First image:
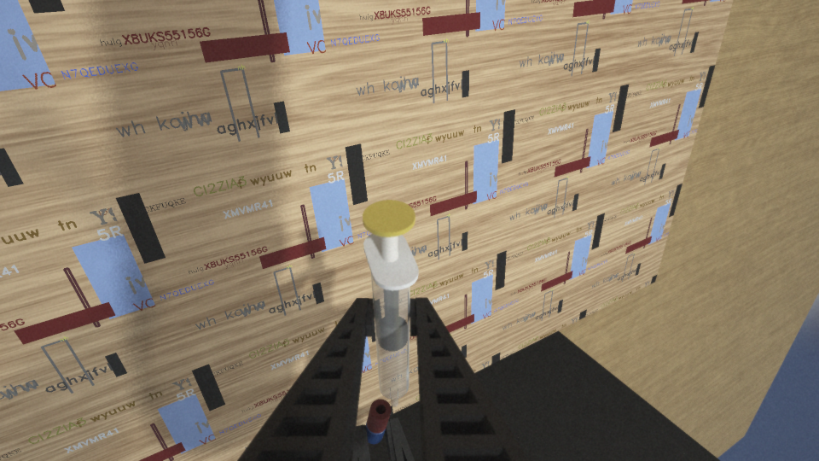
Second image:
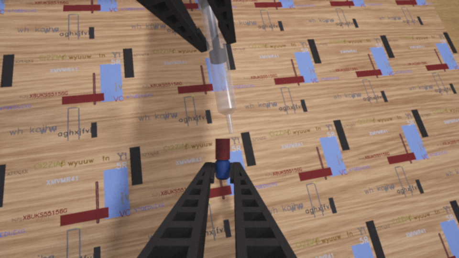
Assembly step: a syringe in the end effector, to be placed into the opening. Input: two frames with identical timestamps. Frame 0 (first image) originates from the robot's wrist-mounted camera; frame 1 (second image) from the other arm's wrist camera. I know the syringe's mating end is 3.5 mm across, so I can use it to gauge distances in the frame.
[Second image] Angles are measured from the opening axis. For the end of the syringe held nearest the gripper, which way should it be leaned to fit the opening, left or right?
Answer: right

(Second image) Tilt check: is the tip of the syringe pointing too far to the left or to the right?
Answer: right

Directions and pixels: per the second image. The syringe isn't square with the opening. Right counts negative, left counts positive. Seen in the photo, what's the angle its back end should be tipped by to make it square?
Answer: -10°

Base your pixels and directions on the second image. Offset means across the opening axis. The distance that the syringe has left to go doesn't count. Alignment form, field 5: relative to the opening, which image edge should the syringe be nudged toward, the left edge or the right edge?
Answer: Left edge

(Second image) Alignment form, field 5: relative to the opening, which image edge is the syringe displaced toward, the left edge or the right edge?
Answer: Right edge

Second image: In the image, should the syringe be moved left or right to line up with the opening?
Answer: Left

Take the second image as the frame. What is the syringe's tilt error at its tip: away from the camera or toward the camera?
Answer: The tip is off by 3° toward the camera.

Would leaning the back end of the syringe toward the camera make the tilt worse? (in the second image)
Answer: No
